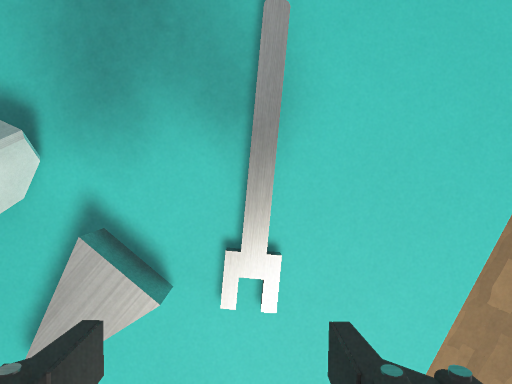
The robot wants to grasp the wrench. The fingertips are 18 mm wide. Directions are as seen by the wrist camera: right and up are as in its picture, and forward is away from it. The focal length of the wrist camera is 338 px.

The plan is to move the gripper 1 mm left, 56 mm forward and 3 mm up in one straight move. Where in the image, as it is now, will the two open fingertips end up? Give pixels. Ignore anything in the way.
(155, 287) and (301, 288)

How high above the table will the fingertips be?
48 mm

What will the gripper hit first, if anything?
Nothing
